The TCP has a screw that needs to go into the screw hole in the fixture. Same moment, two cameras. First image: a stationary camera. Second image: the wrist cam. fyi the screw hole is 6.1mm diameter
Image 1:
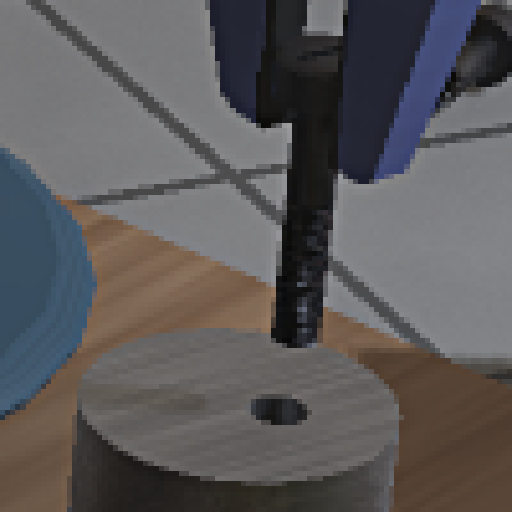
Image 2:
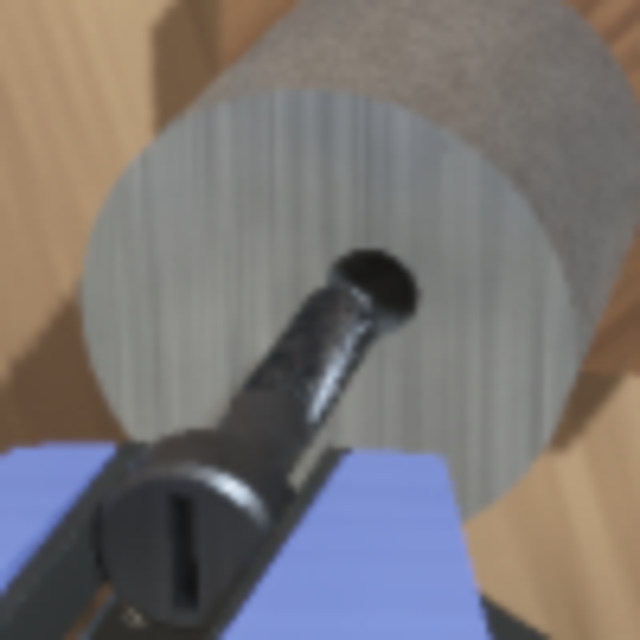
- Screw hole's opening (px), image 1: (278,410)
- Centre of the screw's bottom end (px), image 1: (295,338)
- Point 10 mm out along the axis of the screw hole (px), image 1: (287,321)
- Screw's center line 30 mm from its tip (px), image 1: (324,62)
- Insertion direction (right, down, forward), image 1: [-0.05, 0.82, 0.57]
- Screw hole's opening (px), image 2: (371,292)
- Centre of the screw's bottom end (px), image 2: (341,320)
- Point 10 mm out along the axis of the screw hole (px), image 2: (332,351)
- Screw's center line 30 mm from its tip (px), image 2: (190,543)
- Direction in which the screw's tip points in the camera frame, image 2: [0.04, -0.37, 0.93]
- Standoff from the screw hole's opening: 7.8 mm
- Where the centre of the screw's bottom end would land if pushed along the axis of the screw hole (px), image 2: (371,275)
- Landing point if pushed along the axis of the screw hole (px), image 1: (288,407)
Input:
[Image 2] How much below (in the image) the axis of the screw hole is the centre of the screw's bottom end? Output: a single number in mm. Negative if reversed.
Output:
-1.2
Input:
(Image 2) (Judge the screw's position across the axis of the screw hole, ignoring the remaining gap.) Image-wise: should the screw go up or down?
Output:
Down
